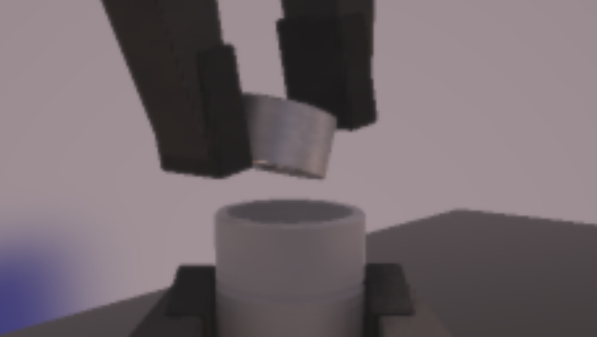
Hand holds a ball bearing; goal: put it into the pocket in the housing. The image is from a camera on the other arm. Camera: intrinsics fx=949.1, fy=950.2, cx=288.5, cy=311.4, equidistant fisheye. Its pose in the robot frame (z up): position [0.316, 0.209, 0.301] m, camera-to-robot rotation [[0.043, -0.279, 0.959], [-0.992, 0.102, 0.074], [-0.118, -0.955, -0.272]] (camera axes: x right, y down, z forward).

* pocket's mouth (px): [290, 210]
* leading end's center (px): [262, 166]
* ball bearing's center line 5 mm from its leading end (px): [269, 132]
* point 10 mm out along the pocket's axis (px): [290, 144]
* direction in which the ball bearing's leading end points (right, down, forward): [-0.20, 0.98, 0.07]
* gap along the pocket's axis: 7.1 mm
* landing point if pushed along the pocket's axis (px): [262, 213]
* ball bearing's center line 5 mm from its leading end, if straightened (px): [262, 131]
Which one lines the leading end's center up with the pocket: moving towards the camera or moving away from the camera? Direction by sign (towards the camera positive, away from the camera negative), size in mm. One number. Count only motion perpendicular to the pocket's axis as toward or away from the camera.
-2.4
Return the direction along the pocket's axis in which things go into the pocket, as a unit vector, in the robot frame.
[0.00, 0.12, -0.99]
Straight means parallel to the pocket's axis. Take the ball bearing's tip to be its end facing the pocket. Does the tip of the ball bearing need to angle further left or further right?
Further right
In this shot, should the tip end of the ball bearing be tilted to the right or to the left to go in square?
It should be tilted to the right.
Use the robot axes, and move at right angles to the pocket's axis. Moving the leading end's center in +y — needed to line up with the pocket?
no
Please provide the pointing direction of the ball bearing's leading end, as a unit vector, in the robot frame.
[-0.21, 0.31, -0.93]
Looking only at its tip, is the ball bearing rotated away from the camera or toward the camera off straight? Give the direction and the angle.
Toward the camera, 12°
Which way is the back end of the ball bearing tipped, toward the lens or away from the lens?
Away from the lens
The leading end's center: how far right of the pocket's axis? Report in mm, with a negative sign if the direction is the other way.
-4.1
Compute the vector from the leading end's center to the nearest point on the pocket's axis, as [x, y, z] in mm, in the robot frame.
[2.6, -3.9, -0.5]
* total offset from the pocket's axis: 4.7 mm
